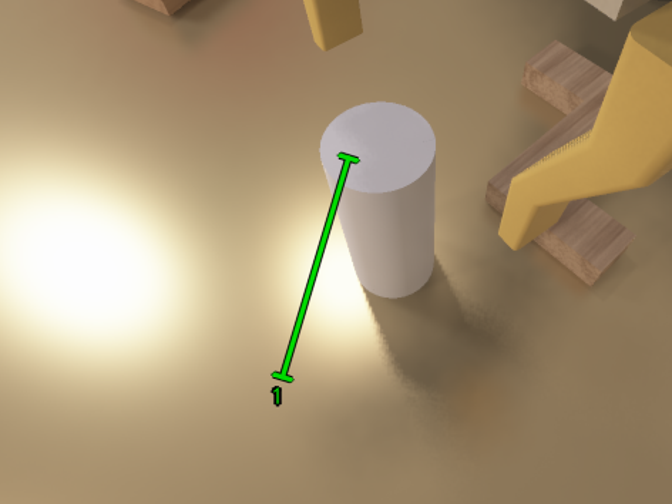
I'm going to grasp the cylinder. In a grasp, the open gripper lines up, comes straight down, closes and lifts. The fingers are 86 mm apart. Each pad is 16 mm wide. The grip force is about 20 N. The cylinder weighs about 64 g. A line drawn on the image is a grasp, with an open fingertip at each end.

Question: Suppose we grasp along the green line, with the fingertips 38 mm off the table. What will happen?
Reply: A finger catches its edge, and pushes it aside.
